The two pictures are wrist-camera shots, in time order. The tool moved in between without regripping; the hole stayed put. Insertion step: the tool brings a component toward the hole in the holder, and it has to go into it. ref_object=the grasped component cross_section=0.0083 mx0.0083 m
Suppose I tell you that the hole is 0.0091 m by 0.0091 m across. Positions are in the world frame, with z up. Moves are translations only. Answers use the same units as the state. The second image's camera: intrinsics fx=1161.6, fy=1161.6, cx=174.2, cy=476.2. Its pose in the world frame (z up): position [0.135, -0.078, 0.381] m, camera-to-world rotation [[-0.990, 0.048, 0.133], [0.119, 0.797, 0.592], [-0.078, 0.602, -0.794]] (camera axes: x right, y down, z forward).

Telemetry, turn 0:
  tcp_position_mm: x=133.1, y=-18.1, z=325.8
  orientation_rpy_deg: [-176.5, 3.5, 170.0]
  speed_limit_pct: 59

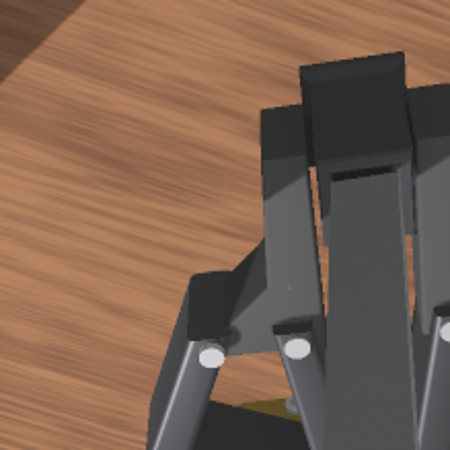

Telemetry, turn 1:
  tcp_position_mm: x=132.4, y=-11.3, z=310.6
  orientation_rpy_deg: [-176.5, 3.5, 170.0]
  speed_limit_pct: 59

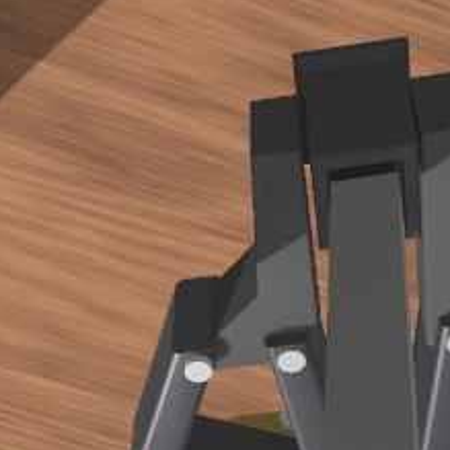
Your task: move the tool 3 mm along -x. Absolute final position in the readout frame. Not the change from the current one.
x=129.4, y=-11.3, z=310.6
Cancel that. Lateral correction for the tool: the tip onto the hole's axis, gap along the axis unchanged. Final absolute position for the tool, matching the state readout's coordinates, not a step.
x=132.4, y=-11.3, z=310.6
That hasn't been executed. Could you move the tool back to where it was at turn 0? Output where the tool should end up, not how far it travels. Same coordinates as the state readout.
x=133.1, y=-18.1, z=325.8
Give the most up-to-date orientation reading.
[-176.5, 3.5, 170.0]
